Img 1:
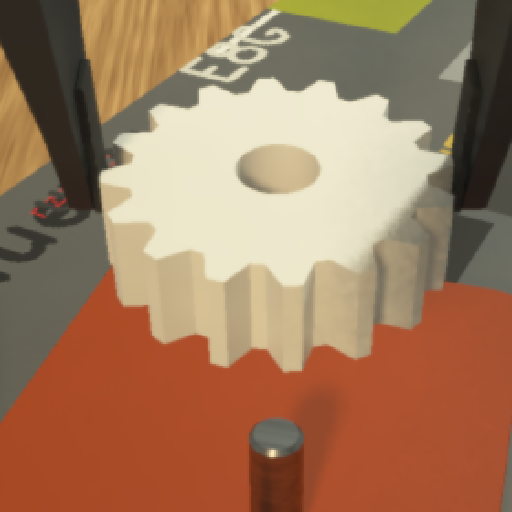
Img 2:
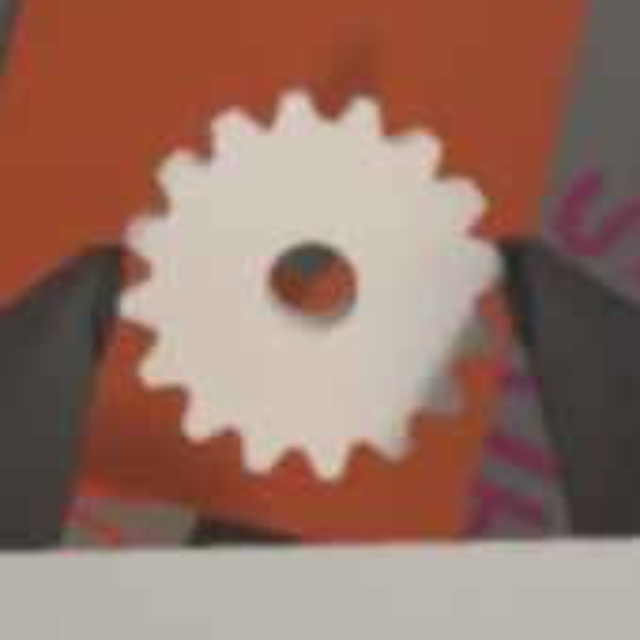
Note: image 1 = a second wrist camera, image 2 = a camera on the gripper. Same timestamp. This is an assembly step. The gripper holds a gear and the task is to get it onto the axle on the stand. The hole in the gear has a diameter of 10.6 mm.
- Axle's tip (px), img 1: [276, 433]
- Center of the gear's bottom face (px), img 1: [278, 249]
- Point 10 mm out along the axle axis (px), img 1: [276, 381]
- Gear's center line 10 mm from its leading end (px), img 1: [277, 188]
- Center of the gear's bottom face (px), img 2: [311, 270]
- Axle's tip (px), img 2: [309, 252]
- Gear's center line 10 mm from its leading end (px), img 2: [311, 283]
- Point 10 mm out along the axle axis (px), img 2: [309, 256]
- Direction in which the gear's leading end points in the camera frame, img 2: [0.00, -0.03, 1.00]
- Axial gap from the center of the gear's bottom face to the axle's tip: 0.0329 m
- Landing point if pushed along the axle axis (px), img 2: [311, 256]
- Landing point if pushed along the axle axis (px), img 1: [278, 435]
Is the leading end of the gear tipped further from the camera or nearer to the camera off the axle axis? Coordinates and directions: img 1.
Further
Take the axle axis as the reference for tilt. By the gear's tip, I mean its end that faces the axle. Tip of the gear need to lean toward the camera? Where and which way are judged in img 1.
Yes
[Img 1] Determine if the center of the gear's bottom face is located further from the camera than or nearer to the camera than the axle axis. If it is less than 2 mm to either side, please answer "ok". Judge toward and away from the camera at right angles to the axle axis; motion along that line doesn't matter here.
ok
